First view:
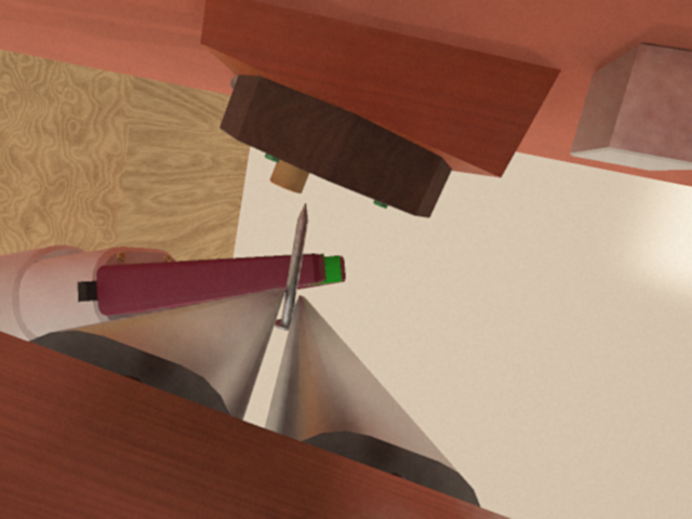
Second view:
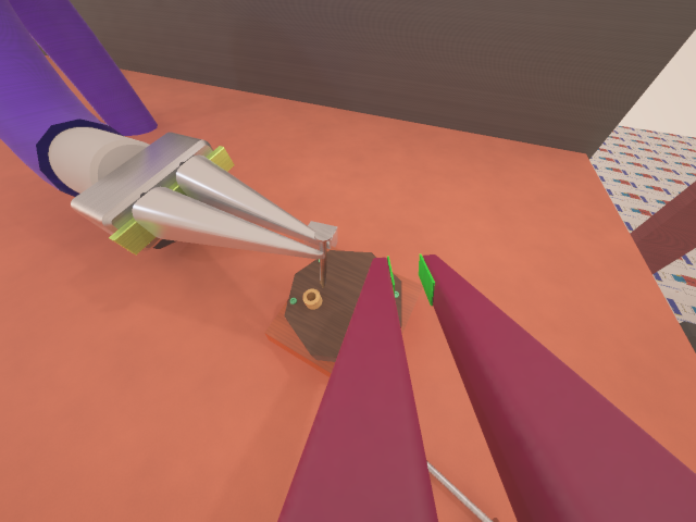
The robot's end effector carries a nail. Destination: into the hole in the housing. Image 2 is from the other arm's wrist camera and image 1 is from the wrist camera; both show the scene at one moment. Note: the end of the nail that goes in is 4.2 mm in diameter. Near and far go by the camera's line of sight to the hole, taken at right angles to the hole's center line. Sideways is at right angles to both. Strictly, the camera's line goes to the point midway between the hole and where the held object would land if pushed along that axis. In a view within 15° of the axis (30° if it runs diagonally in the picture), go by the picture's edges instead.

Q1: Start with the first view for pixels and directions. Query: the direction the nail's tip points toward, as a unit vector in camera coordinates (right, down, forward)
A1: [0.18, -0.95, -0.25]

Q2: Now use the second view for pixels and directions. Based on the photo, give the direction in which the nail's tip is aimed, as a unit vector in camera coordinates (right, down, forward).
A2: [-0.09, 0.63, 0.77]

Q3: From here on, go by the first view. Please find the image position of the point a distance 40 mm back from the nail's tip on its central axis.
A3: [289, 304]

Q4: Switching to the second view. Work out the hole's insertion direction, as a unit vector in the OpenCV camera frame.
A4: [0.06, 0.49, 0.87]

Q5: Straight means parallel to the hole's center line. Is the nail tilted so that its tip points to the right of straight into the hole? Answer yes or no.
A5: no

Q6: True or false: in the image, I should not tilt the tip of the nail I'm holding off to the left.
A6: True

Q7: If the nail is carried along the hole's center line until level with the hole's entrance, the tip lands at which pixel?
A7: [323, 289]

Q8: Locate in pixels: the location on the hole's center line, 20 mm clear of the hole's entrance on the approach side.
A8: [304, 283]

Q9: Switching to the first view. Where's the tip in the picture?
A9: [305, 203]

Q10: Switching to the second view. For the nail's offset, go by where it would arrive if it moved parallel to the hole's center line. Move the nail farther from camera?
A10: No

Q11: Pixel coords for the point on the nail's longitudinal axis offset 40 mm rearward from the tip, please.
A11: [323, 246]

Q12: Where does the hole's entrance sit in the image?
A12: [311, 296]

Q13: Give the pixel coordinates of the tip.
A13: [323, 287]

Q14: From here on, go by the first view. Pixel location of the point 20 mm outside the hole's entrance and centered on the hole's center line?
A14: [264, 239]

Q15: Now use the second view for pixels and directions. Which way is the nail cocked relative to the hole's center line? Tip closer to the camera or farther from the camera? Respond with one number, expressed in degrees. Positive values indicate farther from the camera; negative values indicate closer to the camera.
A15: -5

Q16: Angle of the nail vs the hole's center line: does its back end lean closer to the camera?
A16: No

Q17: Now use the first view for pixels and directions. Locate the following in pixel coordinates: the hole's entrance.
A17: [285, 187]

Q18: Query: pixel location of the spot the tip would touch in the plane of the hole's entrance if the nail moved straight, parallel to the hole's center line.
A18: [308, 195]
